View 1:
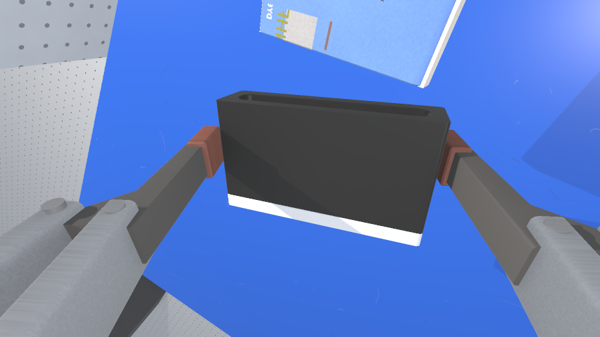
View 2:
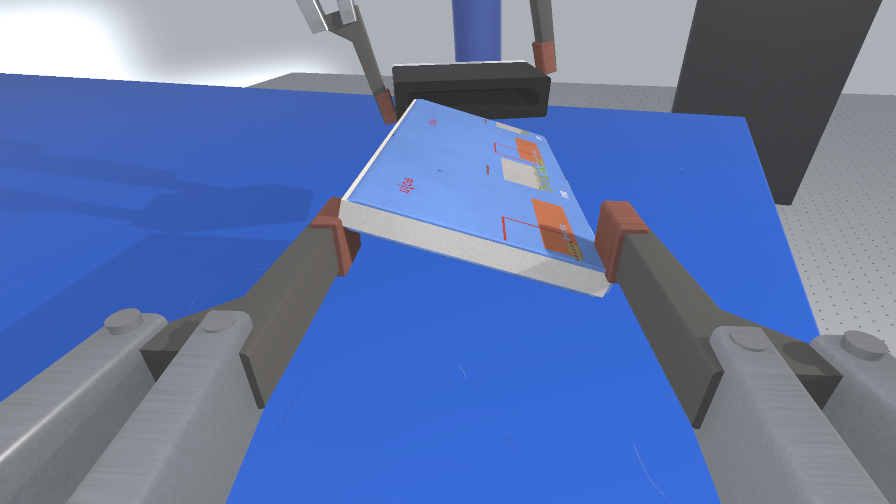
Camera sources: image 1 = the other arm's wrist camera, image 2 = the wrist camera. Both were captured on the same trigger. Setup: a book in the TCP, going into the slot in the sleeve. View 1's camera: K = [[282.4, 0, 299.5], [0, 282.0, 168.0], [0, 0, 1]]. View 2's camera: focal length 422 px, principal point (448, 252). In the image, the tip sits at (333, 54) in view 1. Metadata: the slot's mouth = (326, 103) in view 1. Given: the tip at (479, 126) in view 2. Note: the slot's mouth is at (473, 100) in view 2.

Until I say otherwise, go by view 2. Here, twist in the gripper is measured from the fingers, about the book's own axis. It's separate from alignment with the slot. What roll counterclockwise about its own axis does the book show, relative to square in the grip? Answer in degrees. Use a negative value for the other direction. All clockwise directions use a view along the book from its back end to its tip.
-16
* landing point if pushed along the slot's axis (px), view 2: (473, 116)
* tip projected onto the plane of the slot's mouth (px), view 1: (330, 98)
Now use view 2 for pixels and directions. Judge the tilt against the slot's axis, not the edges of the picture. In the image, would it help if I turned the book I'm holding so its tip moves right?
No
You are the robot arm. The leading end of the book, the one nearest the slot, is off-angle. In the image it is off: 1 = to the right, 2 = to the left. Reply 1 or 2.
1
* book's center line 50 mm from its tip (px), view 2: (479, 157)
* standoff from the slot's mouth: 16 mm
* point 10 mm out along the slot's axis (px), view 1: (327, 74)
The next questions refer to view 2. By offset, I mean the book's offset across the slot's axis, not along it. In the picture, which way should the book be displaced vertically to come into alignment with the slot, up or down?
Up
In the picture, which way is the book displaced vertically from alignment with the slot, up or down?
Down
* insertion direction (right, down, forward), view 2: [-0.14, -0.56, 0.82]
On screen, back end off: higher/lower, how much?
Higher, 4°
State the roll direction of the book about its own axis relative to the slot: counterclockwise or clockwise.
clockwise
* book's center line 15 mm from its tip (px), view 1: (344, 7)
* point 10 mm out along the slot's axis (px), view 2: (477, 105)
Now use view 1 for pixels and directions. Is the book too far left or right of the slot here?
right
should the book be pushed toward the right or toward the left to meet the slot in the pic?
toward the left
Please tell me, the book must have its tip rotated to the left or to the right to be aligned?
To the right.
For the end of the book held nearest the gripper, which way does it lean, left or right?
right
